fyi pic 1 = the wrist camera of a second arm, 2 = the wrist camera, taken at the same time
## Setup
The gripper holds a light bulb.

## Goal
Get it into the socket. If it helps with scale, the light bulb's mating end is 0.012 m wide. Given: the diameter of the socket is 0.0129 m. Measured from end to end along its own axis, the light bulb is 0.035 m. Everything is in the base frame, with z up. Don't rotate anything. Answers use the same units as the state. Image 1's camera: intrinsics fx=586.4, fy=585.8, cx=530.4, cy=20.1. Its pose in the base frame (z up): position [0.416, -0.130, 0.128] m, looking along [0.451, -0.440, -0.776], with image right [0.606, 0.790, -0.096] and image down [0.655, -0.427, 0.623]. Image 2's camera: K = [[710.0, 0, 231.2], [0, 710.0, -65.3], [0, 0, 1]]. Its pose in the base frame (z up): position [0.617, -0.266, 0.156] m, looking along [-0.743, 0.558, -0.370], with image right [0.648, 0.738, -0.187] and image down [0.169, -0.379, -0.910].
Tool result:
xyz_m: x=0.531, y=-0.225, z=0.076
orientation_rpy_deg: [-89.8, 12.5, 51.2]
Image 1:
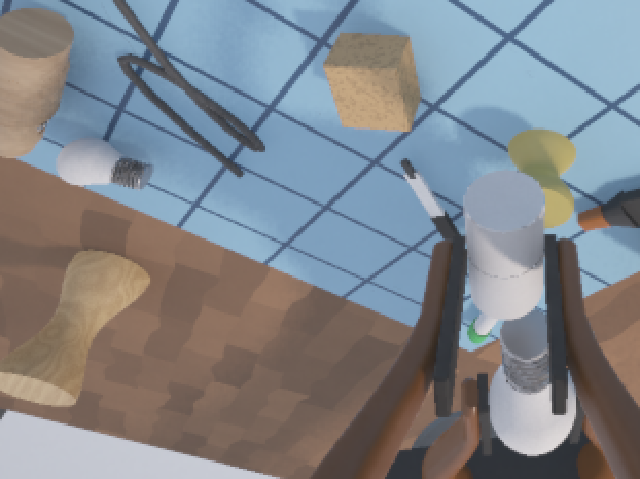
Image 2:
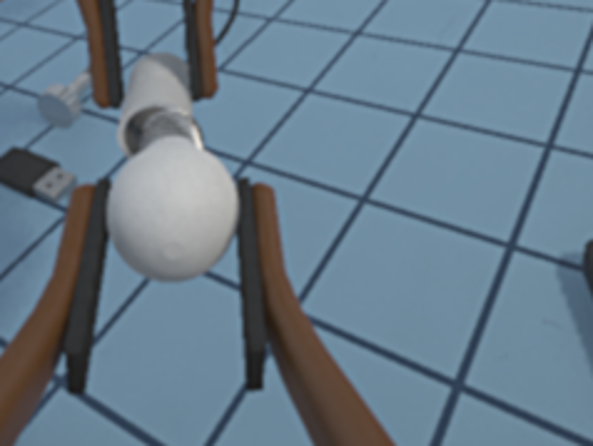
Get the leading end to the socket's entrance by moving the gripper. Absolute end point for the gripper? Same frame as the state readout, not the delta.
x=0.521, y=-0.224, z=0.071
